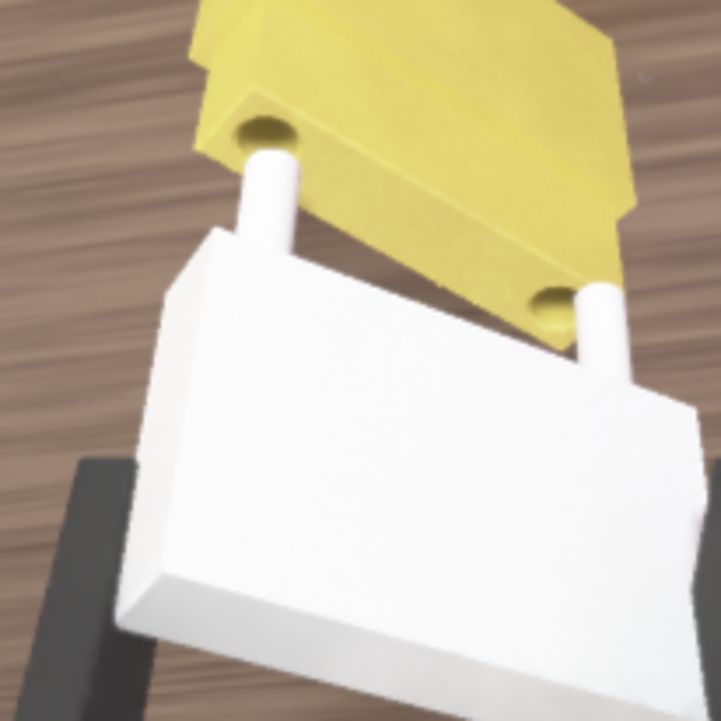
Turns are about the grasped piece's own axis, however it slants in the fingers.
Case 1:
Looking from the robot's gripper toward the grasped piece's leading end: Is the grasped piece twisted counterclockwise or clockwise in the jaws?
clockwise
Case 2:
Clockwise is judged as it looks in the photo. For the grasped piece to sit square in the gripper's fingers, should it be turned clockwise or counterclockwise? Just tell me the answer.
counterclockwise
